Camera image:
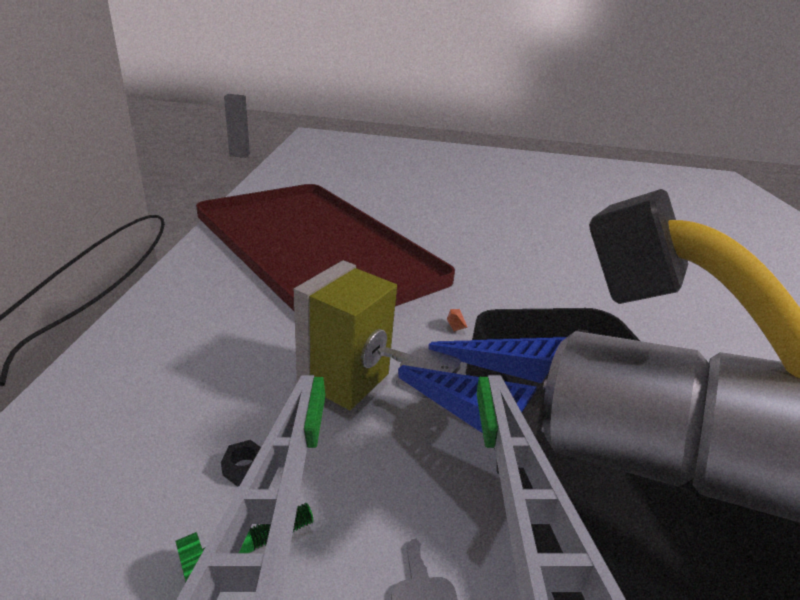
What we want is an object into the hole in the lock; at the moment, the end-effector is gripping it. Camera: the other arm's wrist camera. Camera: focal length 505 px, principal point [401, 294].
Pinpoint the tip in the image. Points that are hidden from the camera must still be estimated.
[378, 350]

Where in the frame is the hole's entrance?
[375, 349]

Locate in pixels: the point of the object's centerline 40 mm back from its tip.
[443, 369]

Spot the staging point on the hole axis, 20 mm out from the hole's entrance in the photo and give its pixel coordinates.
[405, 363]

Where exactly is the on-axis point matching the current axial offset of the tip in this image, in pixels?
[380, 351]

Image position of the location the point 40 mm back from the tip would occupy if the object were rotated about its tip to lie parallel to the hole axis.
[441, 379]

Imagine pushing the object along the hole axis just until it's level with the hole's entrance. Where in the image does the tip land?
[374, 348]

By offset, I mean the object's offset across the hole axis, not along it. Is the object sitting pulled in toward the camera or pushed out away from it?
Pulled in toward the camera, 2.8 mm.

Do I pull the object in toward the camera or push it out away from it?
Push it out away from the camera, 2.8 mm.

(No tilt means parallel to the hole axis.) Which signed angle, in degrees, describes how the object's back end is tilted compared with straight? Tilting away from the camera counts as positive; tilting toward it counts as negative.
-4°

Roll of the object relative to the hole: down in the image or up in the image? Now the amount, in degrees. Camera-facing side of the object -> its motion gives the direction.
Hard to tell from this view: probably between 27° up and 7° down. I'd look again from closer, or from another side.
